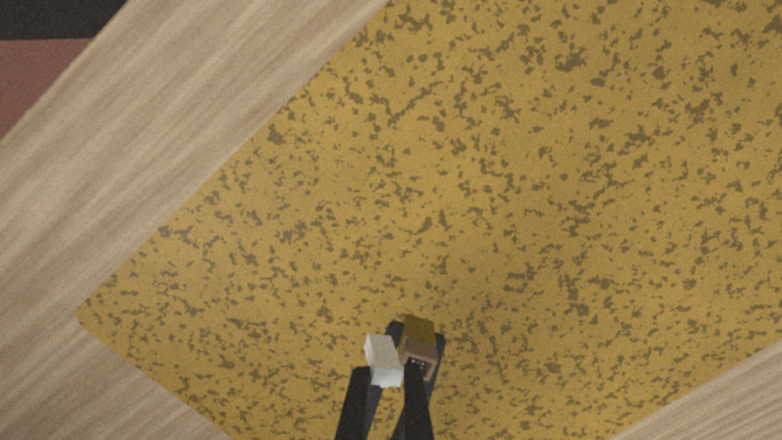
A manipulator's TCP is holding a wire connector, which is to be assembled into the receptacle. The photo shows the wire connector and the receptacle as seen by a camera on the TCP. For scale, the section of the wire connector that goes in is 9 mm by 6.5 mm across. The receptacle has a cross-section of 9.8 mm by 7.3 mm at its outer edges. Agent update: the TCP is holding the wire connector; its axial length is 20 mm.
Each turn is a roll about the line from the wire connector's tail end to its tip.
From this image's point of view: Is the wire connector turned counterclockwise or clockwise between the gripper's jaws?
Clockwise
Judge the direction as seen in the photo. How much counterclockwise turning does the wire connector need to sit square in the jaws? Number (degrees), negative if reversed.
19.7
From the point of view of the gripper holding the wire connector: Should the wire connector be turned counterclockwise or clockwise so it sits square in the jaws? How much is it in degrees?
19.7 degrees counterclockwise
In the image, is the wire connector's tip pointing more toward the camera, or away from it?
Away
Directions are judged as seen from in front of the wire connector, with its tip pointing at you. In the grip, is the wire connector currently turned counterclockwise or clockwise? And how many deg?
19.7 degrees counterclockwise
